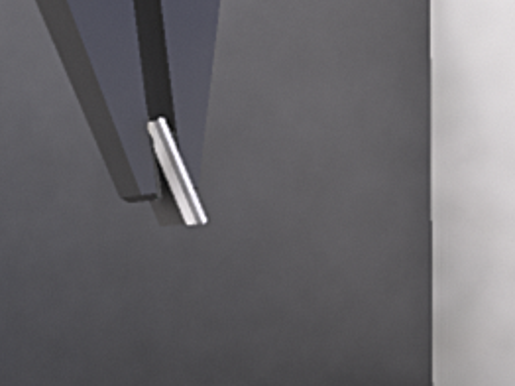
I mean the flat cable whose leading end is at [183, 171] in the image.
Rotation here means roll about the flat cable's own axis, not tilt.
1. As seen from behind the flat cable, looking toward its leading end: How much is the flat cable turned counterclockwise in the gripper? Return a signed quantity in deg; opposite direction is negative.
-16

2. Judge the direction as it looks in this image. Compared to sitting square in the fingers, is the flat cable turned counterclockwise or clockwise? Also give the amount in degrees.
Counterclockwise, 16 deg

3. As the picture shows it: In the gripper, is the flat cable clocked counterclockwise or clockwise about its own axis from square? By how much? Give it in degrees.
Counterclockwise, 16 deg
